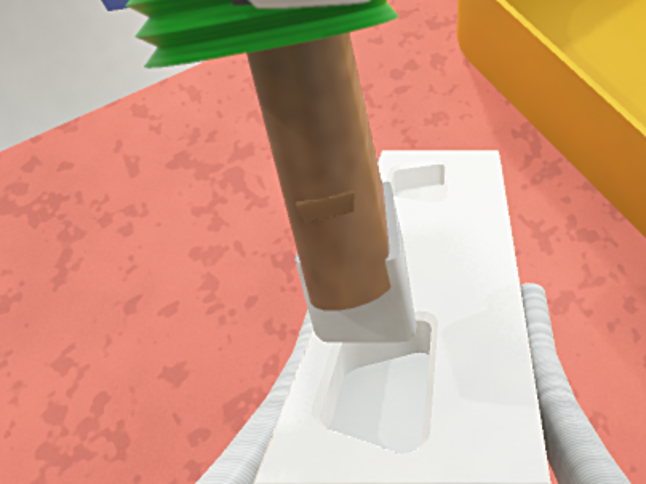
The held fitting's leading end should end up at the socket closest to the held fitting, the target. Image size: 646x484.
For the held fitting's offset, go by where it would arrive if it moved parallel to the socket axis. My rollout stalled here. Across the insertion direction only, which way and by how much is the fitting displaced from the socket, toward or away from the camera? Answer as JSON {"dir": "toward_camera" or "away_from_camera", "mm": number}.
{"dir": "toward_camera", "mm": 4}
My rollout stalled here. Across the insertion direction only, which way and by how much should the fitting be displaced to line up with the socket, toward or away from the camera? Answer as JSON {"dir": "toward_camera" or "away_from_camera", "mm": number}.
{"dir": "away_from_camera", "mm": 4}
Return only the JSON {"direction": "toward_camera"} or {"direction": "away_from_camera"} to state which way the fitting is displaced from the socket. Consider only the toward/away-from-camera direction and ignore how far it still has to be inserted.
{"direction": "toward_camera"}
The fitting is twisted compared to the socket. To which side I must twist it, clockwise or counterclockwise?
Clockwise
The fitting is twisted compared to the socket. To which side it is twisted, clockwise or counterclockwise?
Counterclockwise
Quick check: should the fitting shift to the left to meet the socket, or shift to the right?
It should shift to the right.
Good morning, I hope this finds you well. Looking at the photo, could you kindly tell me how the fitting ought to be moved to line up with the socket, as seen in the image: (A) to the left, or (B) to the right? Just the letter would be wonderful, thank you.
B
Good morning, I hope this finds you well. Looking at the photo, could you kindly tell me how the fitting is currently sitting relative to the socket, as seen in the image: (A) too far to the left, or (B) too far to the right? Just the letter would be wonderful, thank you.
A
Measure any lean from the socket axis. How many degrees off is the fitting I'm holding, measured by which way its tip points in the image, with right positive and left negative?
10°
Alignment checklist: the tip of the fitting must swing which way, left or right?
left
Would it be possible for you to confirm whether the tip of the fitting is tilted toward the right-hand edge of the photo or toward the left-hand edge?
It is tilted toward the right-hand edge.
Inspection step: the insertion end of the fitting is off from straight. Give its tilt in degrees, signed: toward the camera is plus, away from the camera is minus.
3°
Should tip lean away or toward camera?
away
